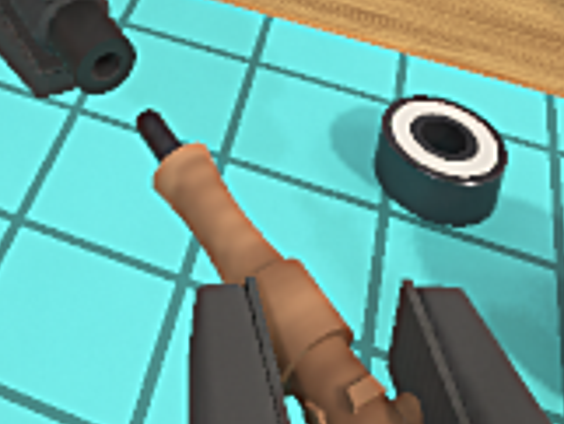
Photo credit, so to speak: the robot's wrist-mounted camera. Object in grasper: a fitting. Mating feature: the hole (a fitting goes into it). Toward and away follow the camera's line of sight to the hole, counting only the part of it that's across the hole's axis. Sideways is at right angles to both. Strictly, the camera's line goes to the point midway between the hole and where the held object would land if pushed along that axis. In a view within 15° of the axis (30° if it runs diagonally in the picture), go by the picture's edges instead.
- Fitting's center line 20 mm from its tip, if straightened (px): (215, 213)
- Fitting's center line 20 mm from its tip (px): (219, 223)

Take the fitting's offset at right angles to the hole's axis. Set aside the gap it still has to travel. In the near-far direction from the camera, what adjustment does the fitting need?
Move it nearer the camera.

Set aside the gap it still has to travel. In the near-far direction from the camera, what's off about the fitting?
It's too far from the camera.

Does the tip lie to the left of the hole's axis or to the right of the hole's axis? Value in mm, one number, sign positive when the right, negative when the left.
0
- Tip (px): (144, 116)
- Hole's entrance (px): (106, 66)

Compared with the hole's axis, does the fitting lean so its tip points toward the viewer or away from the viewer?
Toward
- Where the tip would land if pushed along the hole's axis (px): (111, 72)
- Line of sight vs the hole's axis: 49°
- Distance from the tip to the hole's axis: 2 mm
